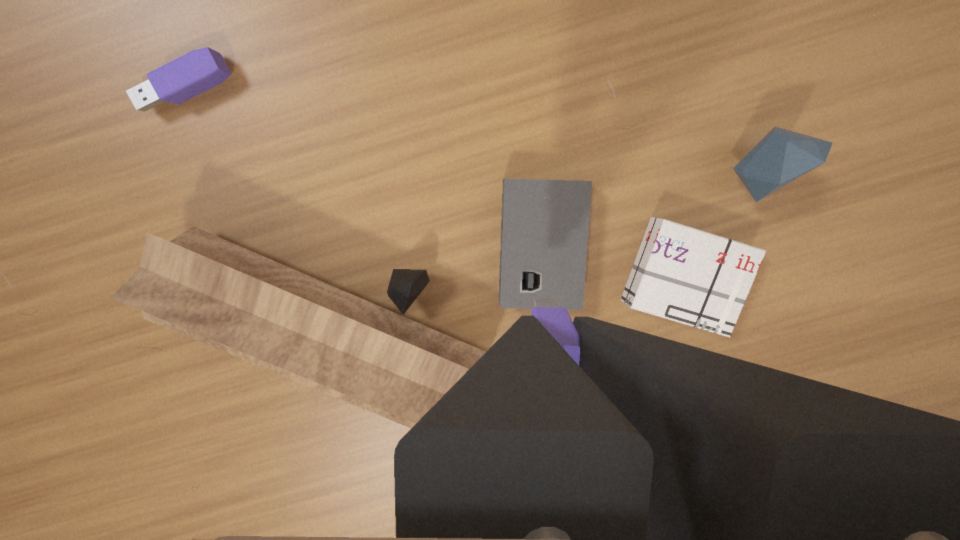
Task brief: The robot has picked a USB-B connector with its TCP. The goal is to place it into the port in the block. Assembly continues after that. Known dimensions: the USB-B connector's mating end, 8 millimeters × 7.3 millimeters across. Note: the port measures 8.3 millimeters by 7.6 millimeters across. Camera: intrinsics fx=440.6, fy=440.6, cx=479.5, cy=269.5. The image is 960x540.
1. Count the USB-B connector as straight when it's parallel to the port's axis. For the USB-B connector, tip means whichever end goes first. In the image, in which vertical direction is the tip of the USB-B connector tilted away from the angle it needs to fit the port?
Up

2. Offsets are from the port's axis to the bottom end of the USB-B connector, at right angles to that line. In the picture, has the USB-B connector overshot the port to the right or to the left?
It has overshot to the right.

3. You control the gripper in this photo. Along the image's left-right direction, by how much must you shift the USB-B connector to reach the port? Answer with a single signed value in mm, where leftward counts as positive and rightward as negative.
+1 mm

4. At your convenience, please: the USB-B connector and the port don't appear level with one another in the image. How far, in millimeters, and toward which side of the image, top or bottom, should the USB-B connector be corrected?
Toward the top, 4 mm
